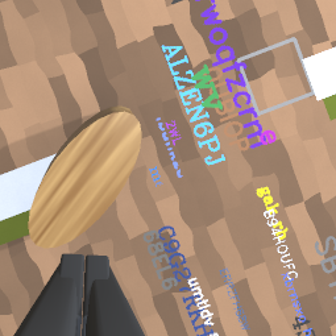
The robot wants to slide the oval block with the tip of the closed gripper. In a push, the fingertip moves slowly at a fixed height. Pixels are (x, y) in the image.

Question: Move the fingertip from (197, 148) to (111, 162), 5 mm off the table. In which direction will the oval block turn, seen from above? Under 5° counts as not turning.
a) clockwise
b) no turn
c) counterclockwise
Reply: c
